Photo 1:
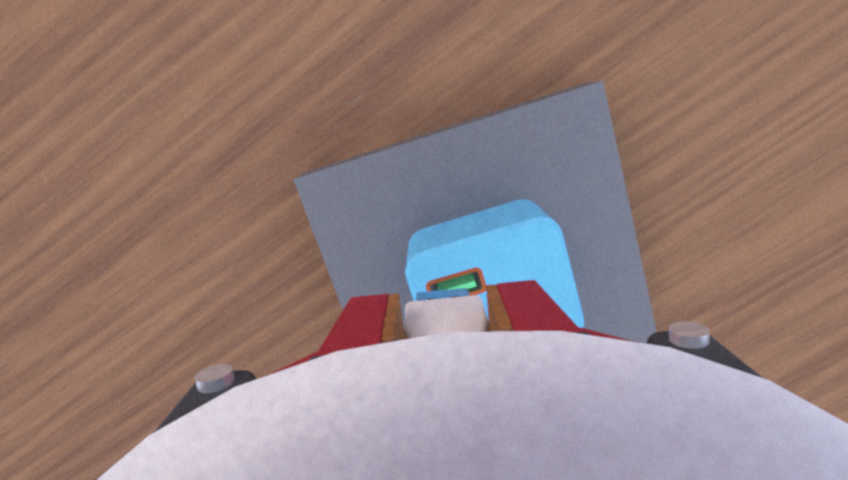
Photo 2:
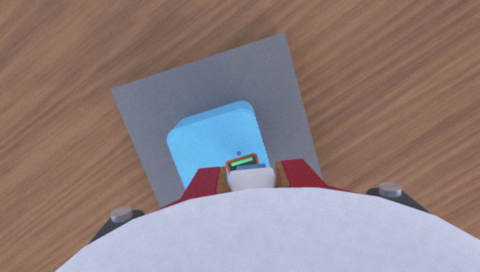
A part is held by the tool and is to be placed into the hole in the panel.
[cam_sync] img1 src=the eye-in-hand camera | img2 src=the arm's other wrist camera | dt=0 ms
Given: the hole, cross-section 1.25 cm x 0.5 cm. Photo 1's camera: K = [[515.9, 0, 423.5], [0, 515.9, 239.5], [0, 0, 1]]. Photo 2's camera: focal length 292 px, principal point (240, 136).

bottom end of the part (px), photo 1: (442, 298)
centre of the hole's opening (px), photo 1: (456, 286)
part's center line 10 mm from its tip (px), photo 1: (444, 315)
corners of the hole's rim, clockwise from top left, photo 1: (429, 284), (477, 270), (483, 288), (435, 302)
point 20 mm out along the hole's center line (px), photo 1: (461, 319)
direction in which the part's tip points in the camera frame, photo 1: [-0.01, -0.26, 0.96]
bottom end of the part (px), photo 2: (251, 169)
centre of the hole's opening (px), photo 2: (242, 164)
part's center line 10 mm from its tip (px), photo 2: (252, 178)
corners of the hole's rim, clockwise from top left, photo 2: (227, 163), (254, 155), (257, 165), (230, 173)
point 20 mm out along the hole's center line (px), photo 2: (243, 183)
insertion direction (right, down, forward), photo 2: [0.00, -0.26, 0.97]
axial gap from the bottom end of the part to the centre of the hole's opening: 7.1 mm
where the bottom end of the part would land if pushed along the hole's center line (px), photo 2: (250, 163)
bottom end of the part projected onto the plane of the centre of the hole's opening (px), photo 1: (441, 288)

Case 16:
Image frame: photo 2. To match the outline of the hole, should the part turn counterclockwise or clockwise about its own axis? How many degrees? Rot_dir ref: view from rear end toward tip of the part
counterclockwise, 12°

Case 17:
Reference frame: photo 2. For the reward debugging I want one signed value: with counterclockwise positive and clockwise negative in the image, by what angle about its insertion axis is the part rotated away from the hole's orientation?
-12°

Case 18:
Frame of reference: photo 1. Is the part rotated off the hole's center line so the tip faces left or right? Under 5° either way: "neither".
neither
